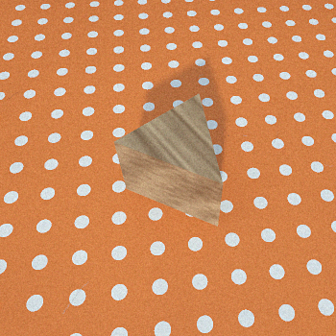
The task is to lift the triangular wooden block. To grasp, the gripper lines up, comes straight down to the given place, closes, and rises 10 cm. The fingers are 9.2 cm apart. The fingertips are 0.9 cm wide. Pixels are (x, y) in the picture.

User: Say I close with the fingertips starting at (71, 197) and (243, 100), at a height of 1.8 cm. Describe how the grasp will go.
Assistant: It's held firmly, and lifts cleanly.
